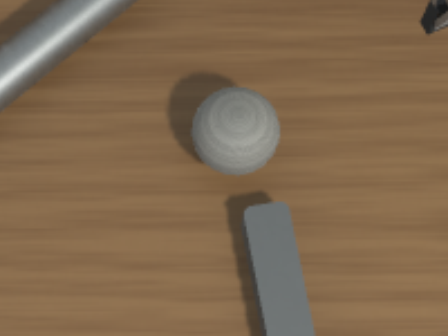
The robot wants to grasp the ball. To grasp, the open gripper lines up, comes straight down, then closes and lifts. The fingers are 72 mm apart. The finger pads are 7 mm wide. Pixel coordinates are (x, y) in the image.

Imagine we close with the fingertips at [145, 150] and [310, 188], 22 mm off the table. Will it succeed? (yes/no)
no
